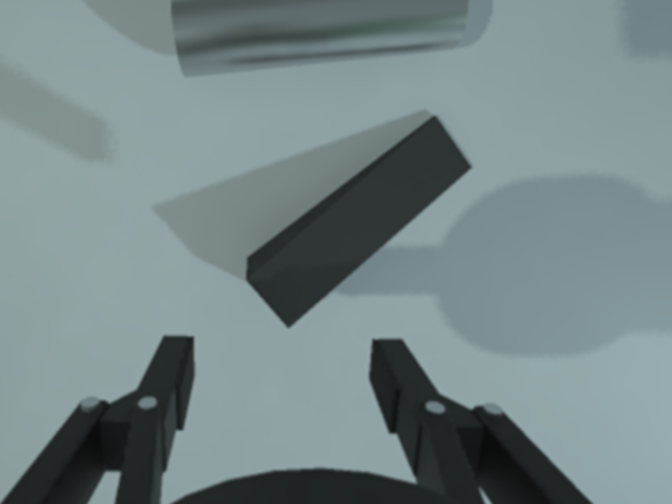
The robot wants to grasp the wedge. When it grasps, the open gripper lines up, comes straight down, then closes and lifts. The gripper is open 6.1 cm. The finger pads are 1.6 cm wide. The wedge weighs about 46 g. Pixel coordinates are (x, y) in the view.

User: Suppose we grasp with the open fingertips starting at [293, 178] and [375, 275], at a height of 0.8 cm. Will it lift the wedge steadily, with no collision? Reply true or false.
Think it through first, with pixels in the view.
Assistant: Way in: clear.
The fingers overlap it by 1.3 cm from their tips.
Width at the pads: 2.9 cm
Once gripped, the pads press on it head-on.
Weight: about 46 g
Center of mass: [333, 237], 0.4 cm horizontally from the middle of where it's gripped
The pads can hold that.
Answer: true
